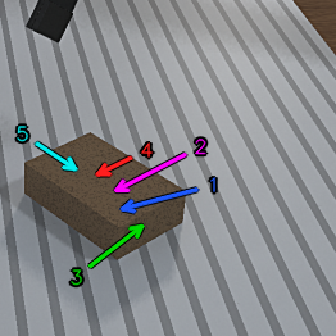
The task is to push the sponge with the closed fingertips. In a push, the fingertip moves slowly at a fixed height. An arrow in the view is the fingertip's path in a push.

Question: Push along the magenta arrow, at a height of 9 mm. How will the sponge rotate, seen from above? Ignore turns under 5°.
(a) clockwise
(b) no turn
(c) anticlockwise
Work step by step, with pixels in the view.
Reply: The push goes from (184, 154) to (116, 190).
In the view, it goes mostly left.
The center of mass is at (102, 192).
The push's line passes through the center of mass.
Pushing left, through the center of mass, slides it with almost no turn.
Answer: b
